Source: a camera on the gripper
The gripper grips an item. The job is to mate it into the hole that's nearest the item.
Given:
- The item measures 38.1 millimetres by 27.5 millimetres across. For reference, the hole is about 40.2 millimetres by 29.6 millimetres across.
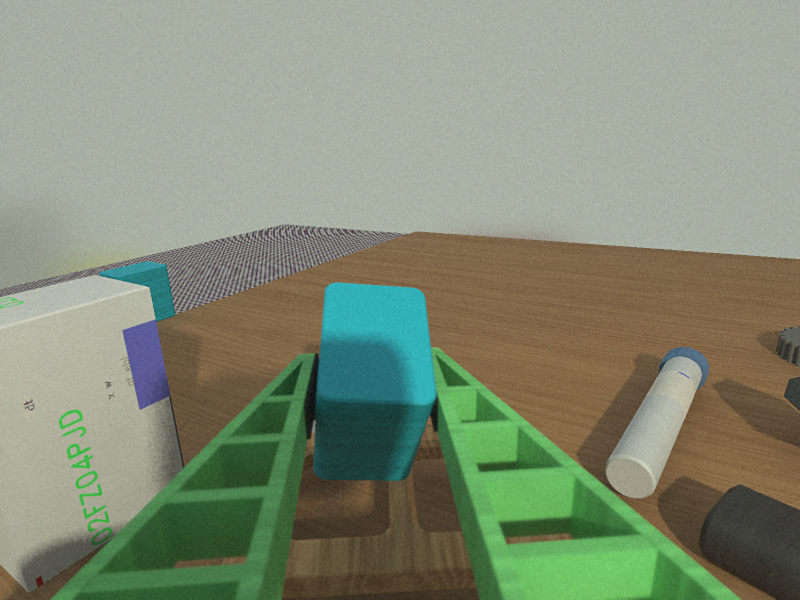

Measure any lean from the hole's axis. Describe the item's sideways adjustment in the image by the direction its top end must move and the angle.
Left, 6°
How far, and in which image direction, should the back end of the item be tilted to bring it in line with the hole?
6° to the left
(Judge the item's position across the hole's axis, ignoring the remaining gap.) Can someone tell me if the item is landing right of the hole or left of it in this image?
It's landing right of it.
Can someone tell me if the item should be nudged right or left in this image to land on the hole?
It should be nudged left.
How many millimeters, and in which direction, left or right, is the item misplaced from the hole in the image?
8.0 mm, right
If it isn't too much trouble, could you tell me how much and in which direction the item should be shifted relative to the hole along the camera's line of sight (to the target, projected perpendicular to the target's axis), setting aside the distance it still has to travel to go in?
1.9 mm toward the camera
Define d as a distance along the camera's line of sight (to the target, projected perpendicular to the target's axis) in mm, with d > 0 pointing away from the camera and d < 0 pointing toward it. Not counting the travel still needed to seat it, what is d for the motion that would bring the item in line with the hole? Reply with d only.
-1.9
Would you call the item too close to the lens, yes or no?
No
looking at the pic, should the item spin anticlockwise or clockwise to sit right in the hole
clockwise
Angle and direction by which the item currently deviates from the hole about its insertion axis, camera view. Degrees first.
2° counterclockwise
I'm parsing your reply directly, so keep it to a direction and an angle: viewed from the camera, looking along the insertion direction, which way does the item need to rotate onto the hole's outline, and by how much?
clockwise 2°
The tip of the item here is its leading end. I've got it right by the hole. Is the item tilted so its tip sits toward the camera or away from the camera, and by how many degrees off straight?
Tip away from the camera, 28°
